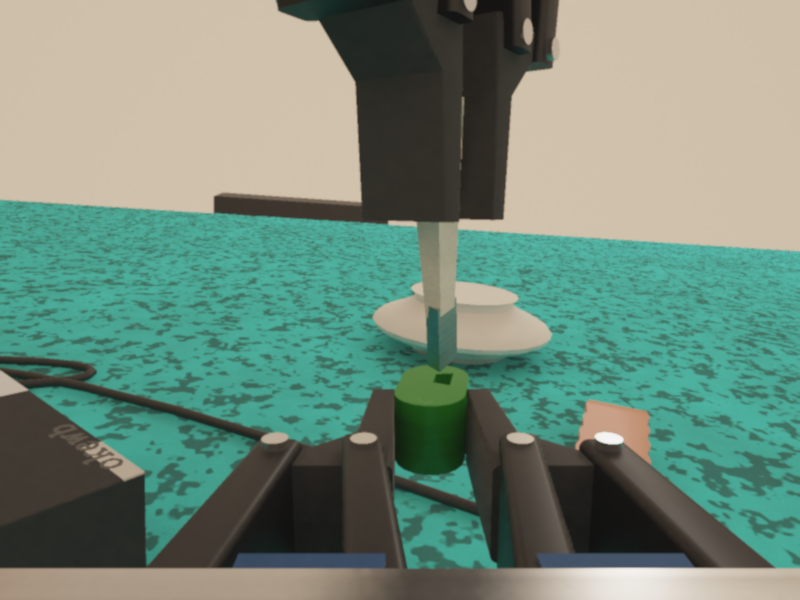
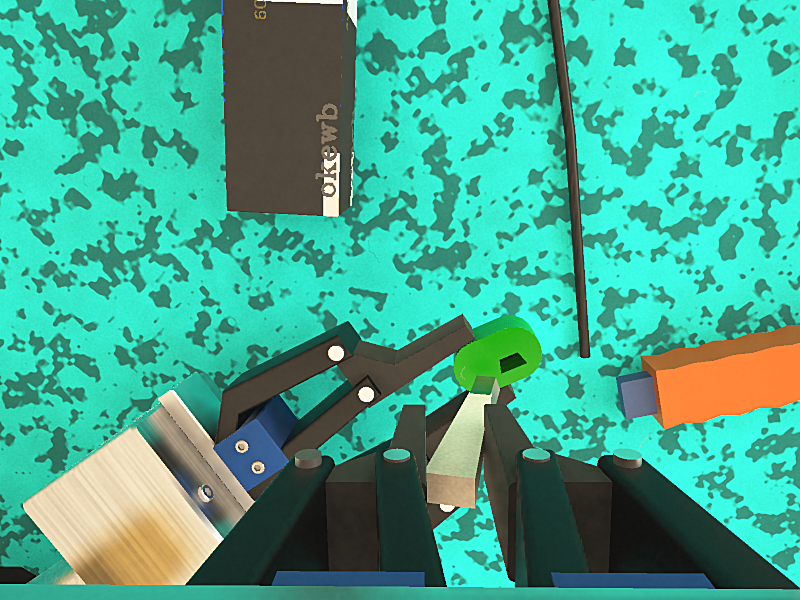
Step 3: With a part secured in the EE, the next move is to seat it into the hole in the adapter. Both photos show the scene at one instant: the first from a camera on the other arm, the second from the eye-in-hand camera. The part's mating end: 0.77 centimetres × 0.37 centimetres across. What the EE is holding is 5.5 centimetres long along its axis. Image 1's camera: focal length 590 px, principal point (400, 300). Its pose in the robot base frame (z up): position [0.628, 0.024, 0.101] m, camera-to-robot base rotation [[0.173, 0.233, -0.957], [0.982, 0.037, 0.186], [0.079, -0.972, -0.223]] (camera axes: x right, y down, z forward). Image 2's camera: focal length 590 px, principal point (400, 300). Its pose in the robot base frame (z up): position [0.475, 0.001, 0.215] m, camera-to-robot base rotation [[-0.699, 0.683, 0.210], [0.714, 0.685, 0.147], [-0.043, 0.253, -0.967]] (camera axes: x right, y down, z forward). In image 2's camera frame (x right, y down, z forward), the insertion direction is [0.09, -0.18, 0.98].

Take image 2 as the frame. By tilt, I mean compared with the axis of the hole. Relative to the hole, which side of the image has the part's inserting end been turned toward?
Right
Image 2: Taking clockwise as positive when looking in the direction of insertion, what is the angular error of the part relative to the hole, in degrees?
24°
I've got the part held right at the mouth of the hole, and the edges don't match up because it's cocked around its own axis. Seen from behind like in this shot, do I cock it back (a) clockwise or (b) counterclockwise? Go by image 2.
b
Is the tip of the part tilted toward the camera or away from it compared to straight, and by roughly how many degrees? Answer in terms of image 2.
Toward the camera, 2°
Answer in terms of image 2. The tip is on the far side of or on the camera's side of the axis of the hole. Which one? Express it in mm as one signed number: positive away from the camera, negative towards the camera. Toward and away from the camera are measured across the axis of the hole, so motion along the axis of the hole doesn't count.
2.0
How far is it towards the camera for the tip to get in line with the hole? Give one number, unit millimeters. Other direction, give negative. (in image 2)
2.0
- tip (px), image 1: (441, 362)
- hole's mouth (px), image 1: (443, 378)
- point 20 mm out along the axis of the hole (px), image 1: (443, 295)
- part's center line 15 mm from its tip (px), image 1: (439, 300)
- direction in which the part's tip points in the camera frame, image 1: [0.05, 0.91, 0.40]
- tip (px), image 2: (486, 382)
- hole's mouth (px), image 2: (511, 362)
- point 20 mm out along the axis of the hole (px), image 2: (518, 384)
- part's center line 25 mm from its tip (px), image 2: (472, 421)
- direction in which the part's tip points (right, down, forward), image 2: [0.27, -0.25, 0.93]
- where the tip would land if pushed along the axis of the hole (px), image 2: (485, 374)
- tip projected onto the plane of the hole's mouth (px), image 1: (440, 391)
